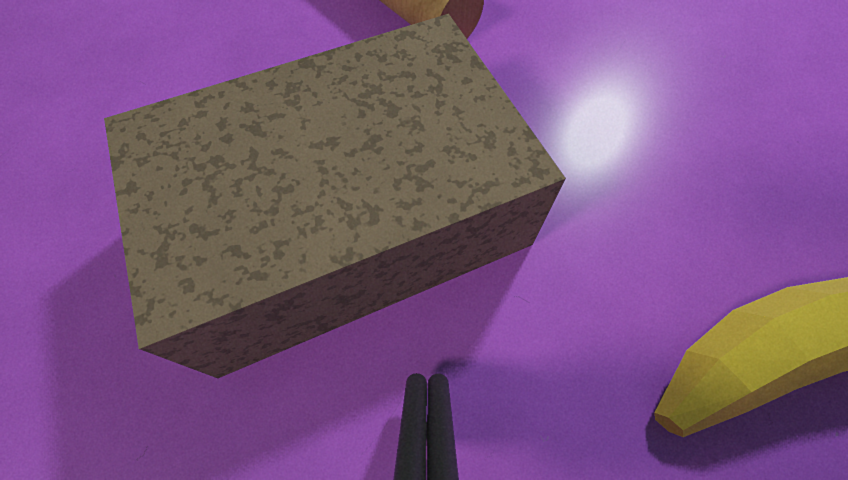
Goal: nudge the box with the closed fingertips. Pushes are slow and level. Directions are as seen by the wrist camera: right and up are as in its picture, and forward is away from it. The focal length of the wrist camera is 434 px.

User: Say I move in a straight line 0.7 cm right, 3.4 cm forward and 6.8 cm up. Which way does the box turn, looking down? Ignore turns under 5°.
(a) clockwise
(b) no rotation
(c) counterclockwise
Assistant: c
